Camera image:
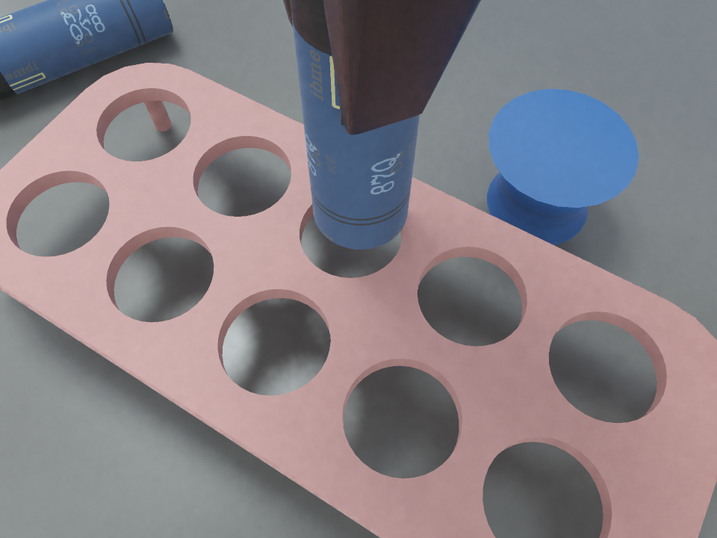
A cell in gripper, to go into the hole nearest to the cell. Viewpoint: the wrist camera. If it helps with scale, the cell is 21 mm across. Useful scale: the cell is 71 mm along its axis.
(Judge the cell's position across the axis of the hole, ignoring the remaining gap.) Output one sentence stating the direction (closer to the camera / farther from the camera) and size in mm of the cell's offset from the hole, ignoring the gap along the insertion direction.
The cell is 2.4 mm farther from the camera.
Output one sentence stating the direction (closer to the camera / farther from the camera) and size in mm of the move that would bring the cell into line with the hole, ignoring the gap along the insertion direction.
Move it 2.4 mm closer to the camera.
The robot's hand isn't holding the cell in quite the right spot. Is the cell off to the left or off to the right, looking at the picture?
It's off to the right.
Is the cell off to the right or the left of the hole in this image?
The right
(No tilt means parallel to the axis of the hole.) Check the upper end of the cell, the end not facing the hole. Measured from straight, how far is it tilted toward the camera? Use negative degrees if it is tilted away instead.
-2°
